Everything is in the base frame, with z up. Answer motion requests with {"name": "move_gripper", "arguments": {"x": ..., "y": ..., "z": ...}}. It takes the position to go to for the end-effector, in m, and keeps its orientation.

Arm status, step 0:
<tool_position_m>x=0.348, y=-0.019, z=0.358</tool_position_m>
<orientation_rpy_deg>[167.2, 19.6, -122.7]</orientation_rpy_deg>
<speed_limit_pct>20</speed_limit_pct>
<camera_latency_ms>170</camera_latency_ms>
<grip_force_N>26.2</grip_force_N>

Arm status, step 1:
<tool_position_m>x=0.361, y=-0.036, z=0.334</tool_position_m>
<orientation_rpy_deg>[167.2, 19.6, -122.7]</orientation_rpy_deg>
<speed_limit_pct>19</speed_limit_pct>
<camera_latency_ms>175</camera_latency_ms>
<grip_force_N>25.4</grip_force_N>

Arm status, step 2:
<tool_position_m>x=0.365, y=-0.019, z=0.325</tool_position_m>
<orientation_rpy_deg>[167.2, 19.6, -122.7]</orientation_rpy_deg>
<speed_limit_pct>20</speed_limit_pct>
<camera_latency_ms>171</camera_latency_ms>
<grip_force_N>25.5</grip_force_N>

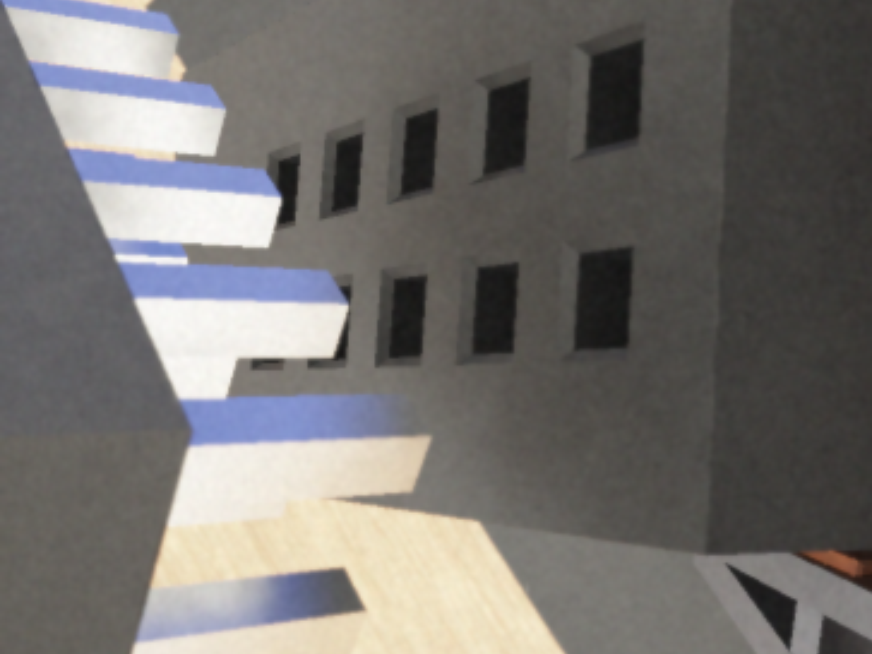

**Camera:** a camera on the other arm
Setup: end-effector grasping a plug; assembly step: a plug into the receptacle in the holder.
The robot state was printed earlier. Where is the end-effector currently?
x=0.365, y=-0.019, z=0.325

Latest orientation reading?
[167.2, 19.6, -122.7]
